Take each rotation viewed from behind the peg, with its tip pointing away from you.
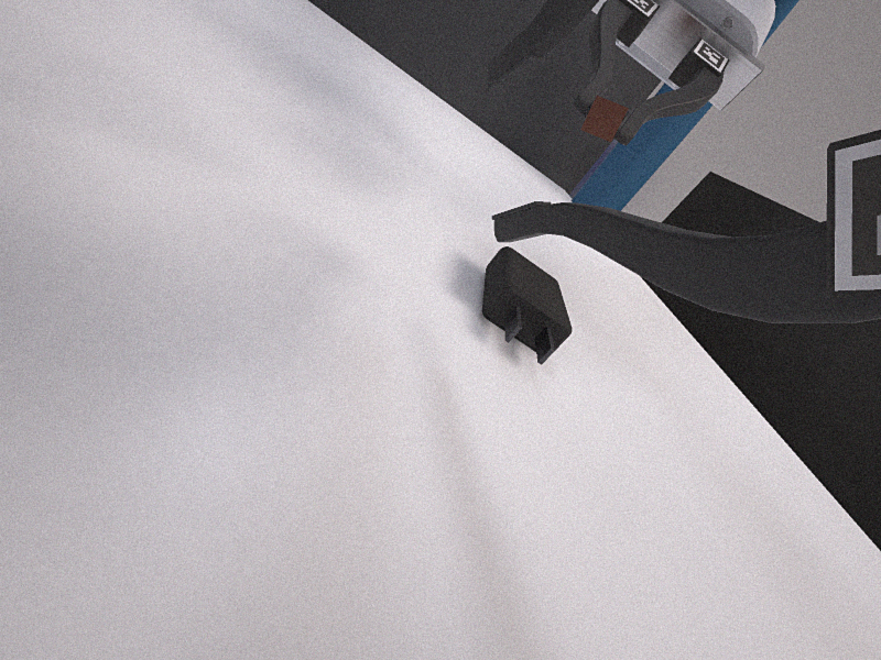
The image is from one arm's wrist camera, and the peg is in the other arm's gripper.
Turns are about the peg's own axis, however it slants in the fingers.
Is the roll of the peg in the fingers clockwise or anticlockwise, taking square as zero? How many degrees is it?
14° clockwise
